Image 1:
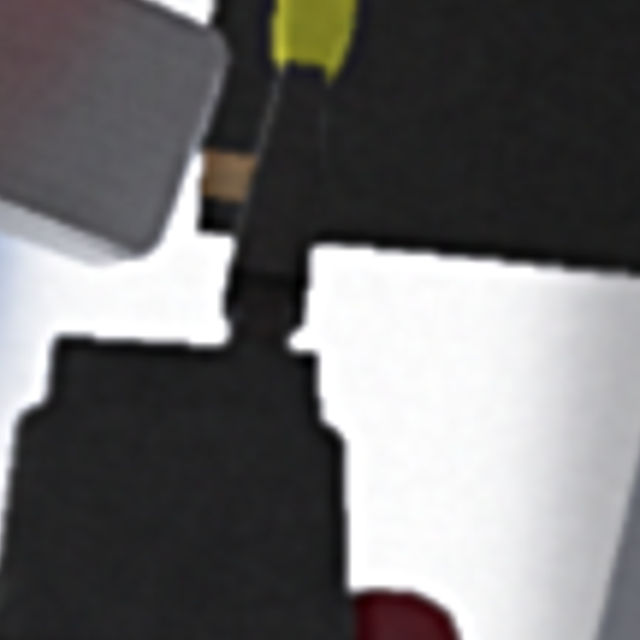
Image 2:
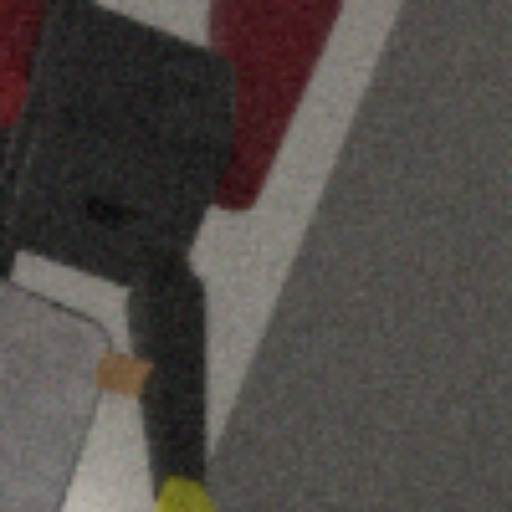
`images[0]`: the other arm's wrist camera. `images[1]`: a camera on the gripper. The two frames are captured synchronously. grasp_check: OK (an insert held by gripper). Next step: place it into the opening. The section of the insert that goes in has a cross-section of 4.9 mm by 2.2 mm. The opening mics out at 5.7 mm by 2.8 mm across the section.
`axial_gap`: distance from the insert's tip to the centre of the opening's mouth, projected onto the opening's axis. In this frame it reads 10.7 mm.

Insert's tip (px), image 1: (256, 351)
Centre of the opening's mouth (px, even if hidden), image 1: (183, 419)
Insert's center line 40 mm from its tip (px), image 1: (313, 20)
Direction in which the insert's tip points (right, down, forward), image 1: [-0.10, 0.72, -0.68]
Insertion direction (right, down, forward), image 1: [0.00, 0.73, -0.68]
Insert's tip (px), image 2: (162, 261)
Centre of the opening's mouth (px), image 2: (108, 214)
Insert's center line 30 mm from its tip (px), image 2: (179, 476)
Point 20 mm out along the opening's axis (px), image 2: (93, 334)
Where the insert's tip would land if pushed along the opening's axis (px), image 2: (168, 200)
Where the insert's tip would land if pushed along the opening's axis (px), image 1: (253, 463)

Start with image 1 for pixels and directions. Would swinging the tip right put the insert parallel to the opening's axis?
Yes

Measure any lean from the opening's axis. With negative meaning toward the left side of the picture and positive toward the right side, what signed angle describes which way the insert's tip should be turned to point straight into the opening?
+6°

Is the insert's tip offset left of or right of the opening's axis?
Right

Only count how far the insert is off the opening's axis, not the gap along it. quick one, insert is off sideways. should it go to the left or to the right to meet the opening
to the left

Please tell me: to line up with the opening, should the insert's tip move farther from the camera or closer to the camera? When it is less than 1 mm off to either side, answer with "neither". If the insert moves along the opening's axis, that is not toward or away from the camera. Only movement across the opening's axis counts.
Closer

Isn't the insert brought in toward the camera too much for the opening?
No

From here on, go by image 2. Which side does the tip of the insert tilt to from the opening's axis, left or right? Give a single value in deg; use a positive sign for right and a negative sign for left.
-6

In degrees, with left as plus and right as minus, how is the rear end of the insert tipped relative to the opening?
-6°
